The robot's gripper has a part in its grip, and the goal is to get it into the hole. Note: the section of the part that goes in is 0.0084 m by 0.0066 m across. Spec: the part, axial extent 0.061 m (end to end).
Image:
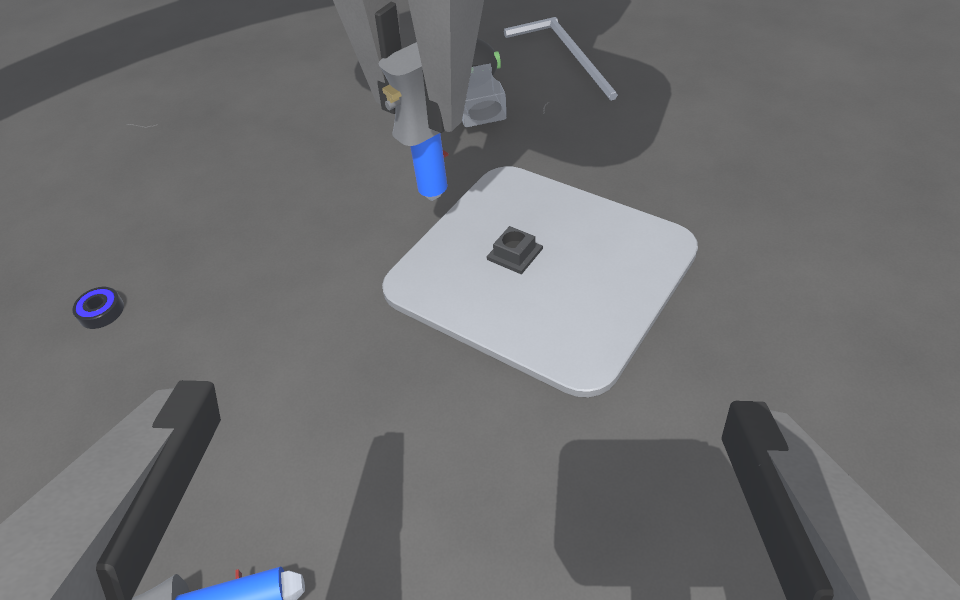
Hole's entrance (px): [514, 239]
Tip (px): [434, 197]
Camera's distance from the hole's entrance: 27.5 cm
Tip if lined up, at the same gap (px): [513, 228]
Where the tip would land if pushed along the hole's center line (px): [435, 208]
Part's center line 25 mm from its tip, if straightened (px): [426, 145]

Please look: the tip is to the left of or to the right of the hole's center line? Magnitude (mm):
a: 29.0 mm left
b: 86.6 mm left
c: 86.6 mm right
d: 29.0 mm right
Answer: a

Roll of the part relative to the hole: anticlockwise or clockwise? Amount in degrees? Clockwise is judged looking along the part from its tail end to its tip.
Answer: 17 deg clockwise

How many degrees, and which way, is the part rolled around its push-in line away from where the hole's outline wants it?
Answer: 17° clockwise.

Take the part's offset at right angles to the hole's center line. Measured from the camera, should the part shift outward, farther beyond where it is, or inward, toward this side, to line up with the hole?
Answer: Inward
